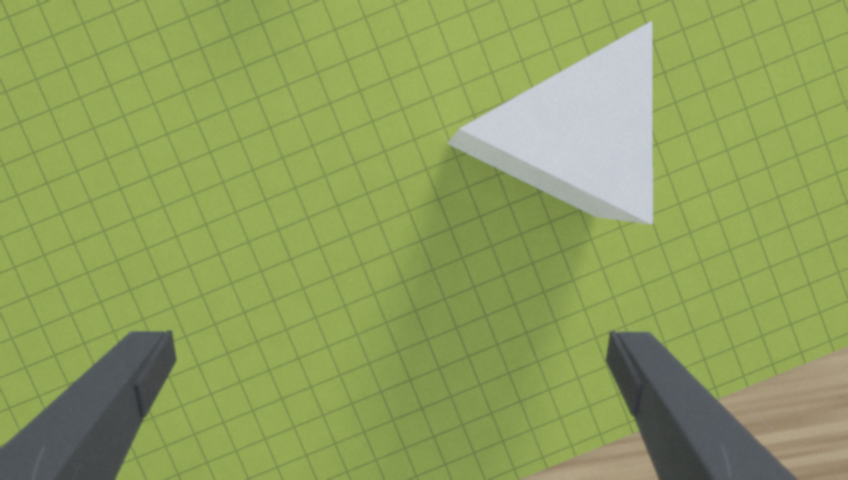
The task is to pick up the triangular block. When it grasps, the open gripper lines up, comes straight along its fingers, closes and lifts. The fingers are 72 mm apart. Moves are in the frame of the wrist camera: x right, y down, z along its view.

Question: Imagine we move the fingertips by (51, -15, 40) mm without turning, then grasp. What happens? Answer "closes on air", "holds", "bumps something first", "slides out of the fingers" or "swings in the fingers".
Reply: closes on air
